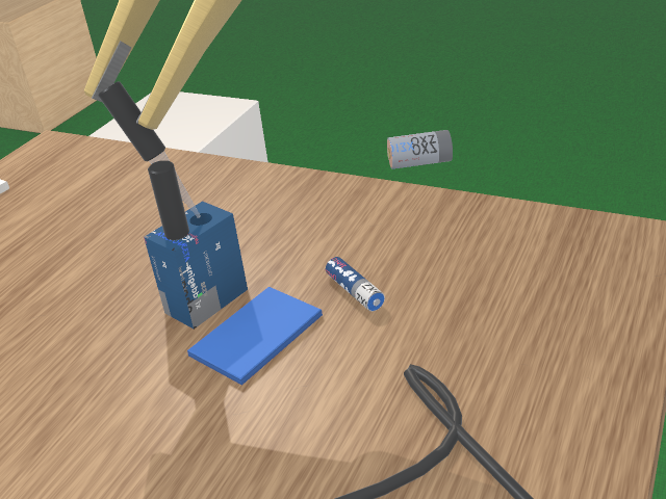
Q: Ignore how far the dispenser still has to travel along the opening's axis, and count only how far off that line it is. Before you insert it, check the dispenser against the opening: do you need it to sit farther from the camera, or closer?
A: Farther
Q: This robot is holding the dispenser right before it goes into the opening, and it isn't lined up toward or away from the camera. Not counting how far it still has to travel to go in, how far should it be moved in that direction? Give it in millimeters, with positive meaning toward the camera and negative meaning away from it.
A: -3.3 mm
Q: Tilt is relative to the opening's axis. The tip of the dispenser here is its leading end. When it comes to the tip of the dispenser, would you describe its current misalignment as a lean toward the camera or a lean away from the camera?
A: Toward
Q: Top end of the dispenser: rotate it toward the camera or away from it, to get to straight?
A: Toward
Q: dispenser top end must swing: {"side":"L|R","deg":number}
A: {"side":"R","deg":21.9}
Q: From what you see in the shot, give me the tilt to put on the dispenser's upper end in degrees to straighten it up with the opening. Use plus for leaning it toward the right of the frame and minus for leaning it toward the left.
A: 21.9°
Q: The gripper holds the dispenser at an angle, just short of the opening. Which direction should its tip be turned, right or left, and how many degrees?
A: Left, 21.9 degrees
